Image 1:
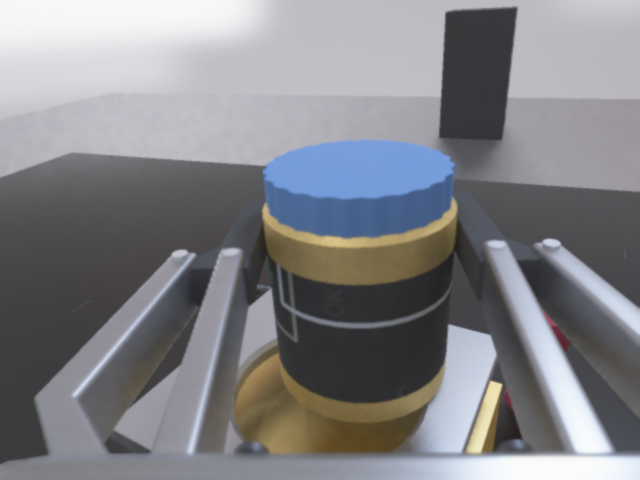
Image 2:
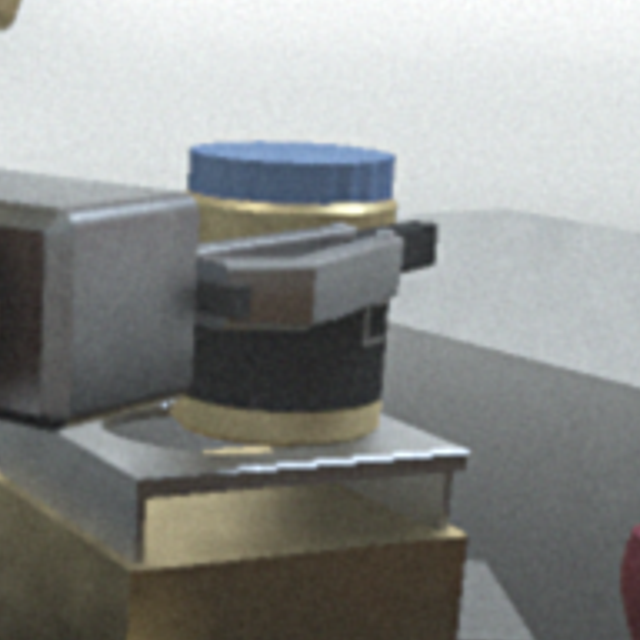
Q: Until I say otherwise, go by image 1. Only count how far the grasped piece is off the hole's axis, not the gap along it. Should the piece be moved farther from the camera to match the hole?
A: No

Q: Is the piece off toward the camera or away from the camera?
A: away from the camera

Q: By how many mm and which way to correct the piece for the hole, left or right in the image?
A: 13.9 mm left

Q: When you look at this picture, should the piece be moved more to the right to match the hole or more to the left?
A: left
